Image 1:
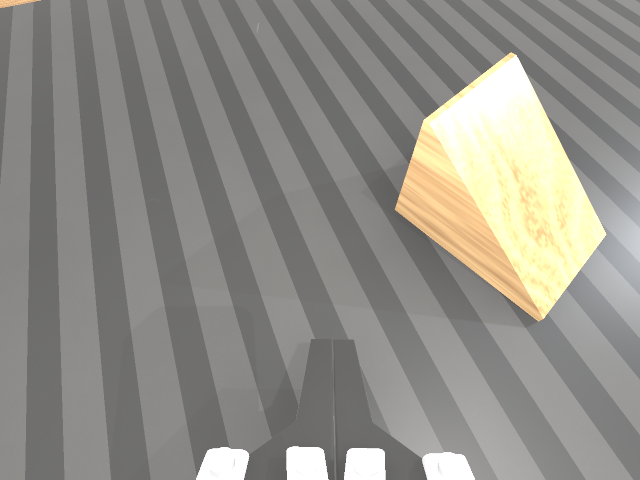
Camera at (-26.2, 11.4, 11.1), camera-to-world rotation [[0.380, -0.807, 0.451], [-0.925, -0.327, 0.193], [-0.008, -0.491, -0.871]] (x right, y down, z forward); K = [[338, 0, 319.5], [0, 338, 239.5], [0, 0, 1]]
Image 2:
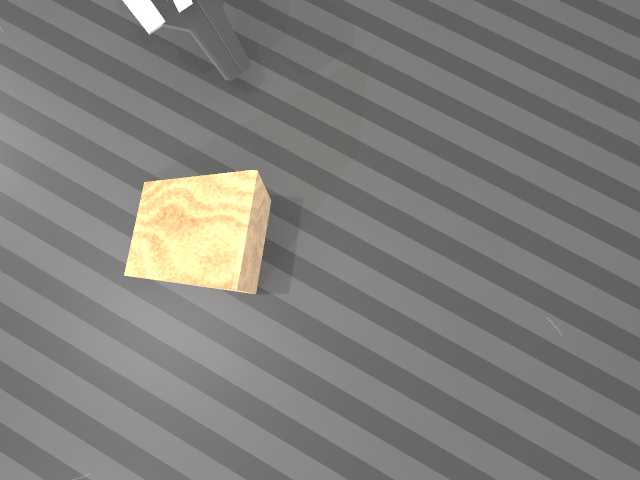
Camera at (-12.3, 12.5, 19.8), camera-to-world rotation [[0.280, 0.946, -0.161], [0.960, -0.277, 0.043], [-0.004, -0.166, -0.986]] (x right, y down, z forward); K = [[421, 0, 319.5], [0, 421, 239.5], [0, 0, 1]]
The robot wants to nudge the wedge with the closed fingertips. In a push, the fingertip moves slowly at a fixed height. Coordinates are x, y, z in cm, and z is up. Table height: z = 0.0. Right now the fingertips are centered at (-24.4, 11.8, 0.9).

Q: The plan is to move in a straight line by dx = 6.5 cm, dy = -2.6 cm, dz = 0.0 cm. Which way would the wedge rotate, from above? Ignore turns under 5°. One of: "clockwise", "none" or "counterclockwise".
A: none
